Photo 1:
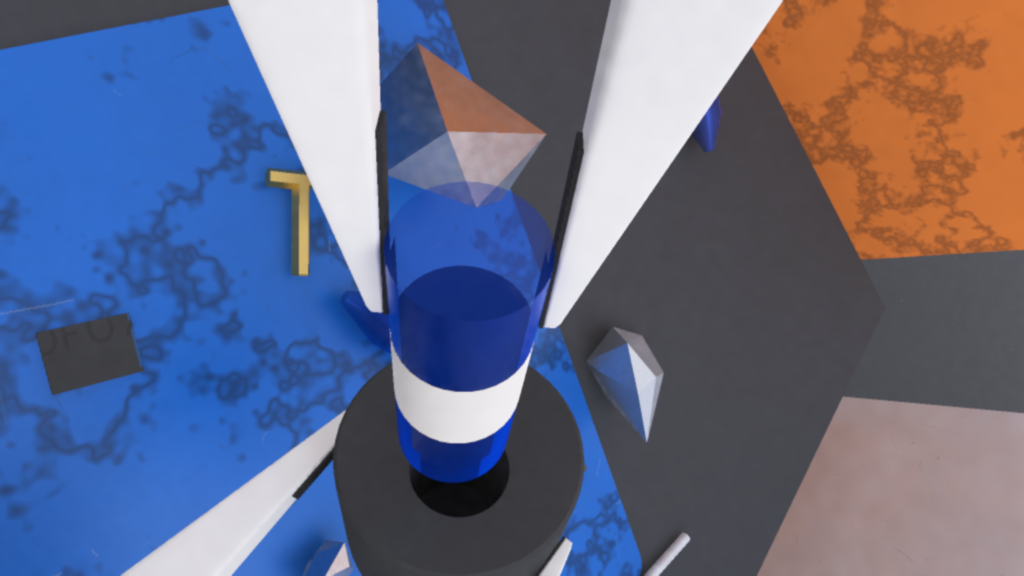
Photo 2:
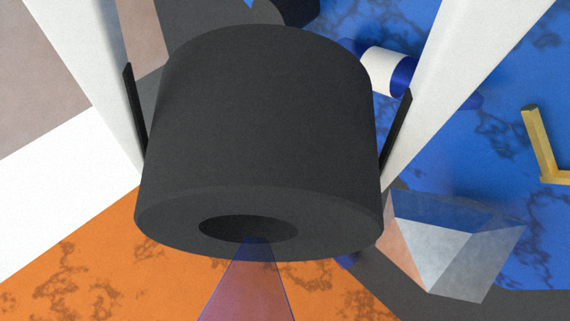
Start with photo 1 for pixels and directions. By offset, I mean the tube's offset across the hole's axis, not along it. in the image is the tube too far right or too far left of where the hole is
too far left

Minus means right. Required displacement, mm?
-2.5 mm

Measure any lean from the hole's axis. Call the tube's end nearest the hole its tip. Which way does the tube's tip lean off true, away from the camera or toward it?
Away

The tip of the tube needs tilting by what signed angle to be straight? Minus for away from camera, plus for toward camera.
+5°

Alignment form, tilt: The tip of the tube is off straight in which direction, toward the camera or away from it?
The tip is off straight by 5° away from the camera.
